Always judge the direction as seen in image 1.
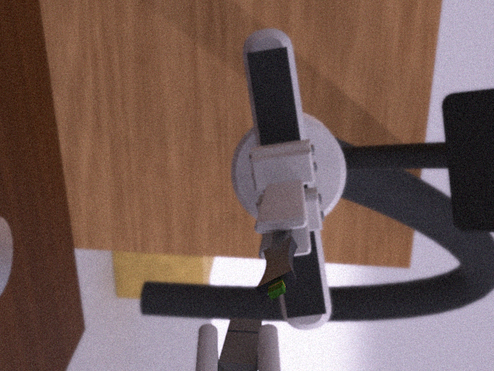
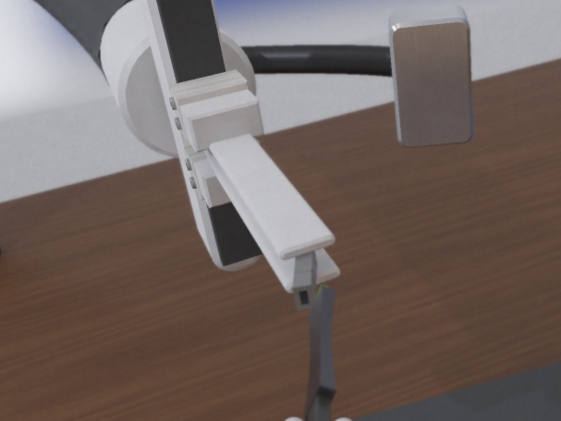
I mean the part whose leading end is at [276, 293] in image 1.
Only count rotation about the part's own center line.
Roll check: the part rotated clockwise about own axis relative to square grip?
No
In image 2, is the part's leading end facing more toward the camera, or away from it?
Away
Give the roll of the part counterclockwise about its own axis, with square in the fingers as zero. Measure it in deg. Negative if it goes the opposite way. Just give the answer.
19
